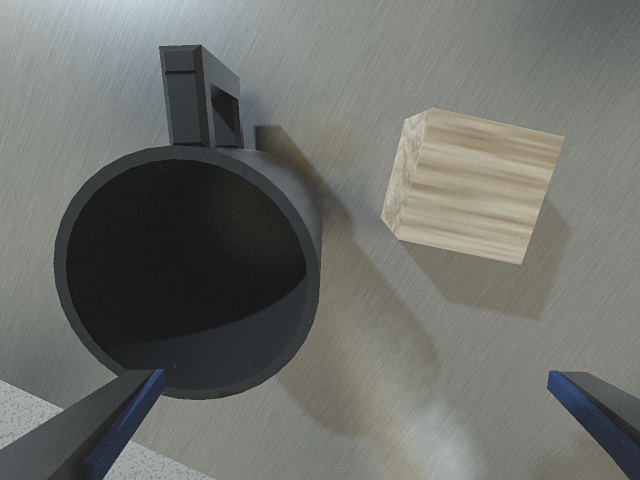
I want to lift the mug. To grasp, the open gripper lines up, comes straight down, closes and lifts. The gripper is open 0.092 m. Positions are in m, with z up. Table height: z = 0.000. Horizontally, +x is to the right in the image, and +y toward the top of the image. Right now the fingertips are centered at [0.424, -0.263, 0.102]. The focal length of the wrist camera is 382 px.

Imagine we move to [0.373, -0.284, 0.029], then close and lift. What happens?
A finger catches its edge, and pushes it aside.

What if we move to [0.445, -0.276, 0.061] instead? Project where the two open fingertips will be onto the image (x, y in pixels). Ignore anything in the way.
[277, 344] and [539, 345]

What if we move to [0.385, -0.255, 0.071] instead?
[84, 299] and [372, 300]

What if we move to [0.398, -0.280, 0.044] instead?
[165, 332] and [395, 332]

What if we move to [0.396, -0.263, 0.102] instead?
[54, 376] and [431, 378]

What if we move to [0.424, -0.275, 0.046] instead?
[226, 322] and [462, 323]

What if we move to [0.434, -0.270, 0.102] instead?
[211, 405] and [587, 407]

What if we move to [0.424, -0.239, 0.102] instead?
[156, 282] and [561, 283]
